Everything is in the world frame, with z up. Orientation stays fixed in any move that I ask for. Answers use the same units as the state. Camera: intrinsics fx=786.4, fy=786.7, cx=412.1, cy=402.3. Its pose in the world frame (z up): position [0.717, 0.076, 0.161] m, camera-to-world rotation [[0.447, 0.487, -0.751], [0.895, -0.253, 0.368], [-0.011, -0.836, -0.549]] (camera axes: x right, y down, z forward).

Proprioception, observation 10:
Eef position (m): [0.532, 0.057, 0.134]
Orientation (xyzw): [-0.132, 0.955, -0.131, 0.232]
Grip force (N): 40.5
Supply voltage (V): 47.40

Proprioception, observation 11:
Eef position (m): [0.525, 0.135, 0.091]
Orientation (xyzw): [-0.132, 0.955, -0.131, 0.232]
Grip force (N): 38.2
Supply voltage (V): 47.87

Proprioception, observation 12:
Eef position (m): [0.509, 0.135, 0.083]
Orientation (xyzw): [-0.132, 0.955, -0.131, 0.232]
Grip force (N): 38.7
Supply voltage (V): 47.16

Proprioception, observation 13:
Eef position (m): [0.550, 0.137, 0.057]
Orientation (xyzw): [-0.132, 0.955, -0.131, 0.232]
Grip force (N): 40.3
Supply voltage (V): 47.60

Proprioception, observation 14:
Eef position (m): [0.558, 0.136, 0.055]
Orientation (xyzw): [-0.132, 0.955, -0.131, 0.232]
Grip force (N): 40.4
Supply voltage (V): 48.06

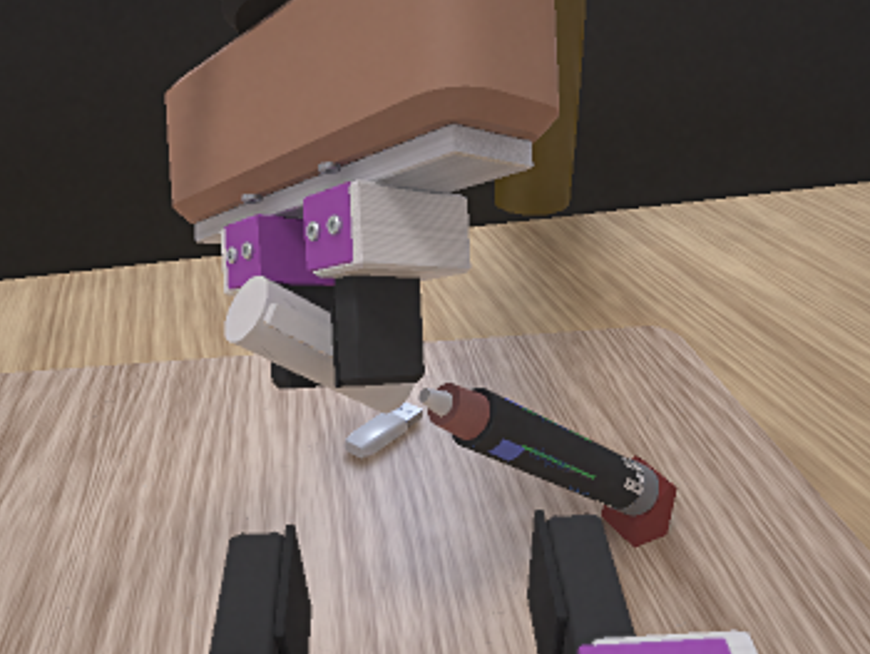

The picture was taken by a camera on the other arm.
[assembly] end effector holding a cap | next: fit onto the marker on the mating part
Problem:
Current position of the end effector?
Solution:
[0.558, 0.136, 0.055]

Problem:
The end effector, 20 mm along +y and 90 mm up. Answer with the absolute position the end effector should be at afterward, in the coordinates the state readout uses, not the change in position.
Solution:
[0.558, 0.156, 0.145]

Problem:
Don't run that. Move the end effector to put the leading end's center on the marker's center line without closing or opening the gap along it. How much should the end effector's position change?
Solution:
[0.002, 0.001, 0.001]

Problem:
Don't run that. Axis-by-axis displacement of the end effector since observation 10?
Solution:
[0.026, 0.079, -0.079]
